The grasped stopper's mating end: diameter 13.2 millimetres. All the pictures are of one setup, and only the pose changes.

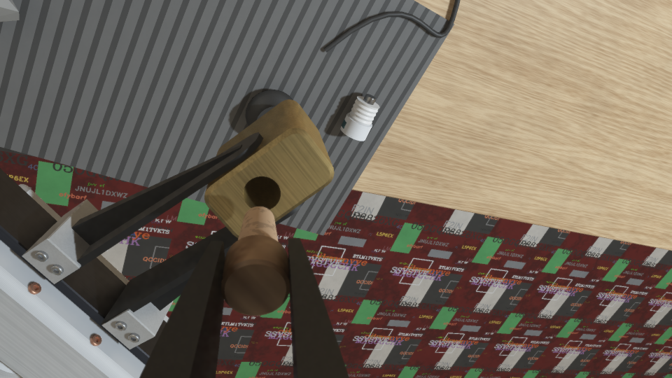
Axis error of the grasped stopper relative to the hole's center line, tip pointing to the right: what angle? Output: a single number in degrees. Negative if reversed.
1
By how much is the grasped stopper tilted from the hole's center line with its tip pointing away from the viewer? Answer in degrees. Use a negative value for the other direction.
-3

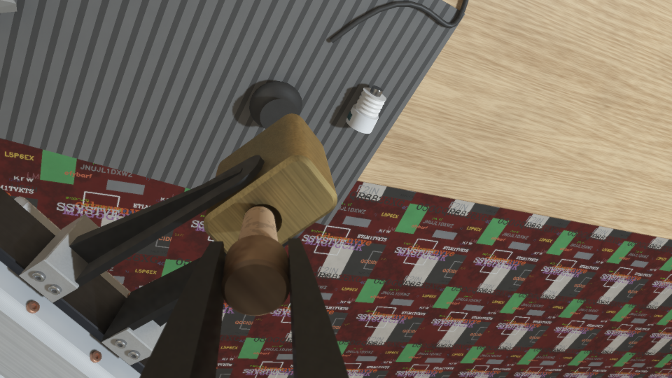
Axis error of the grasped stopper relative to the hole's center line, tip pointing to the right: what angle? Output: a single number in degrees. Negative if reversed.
0
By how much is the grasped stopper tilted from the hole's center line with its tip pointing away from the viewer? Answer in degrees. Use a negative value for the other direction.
0

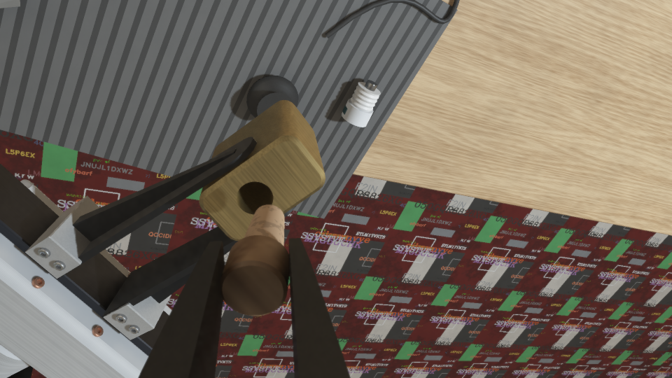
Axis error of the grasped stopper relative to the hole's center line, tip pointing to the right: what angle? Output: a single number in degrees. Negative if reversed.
6
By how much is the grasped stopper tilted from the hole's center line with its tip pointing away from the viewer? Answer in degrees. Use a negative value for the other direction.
-2

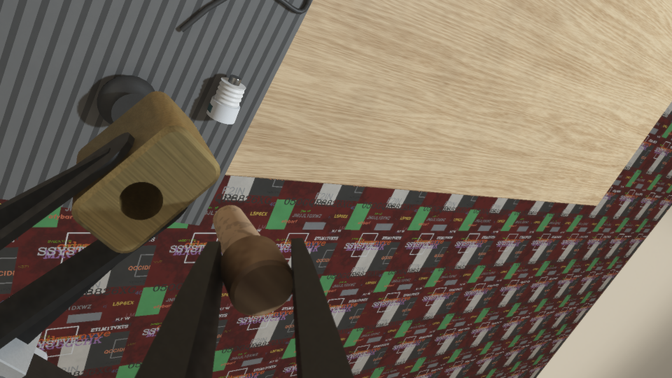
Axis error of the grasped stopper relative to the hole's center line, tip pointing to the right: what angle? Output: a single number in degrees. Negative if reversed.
0
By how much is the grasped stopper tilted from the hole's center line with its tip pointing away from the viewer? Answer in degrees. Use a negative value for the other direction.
-4

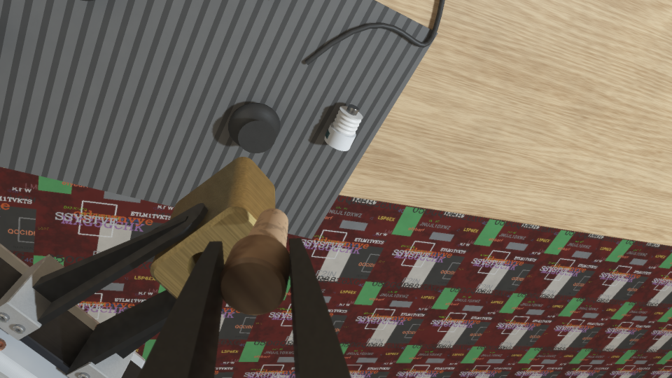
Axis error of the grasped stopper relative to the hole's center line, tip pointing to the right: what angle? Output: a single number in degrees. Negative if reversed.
8
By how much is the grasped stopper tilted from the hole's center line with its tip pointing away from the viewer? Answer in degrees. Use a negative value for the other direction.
0

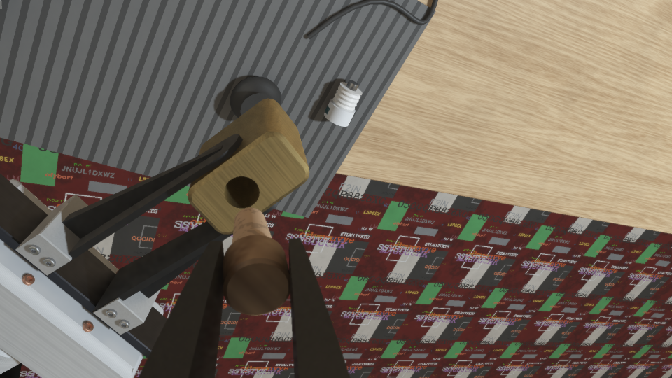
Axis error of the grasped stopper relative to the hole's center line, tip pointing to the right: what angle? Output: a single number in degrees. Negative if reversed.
-3
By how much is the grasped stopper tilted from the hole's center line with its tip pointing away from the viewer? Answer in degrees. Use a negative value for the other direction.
1

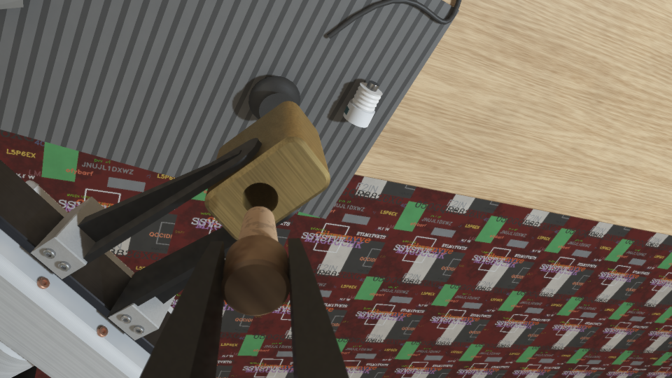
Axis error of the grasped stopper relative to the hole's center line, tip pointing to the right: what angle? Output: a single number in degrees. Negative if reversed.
0
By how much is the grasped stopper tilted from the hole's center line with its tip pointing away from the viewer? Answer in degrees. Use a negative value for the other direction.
0
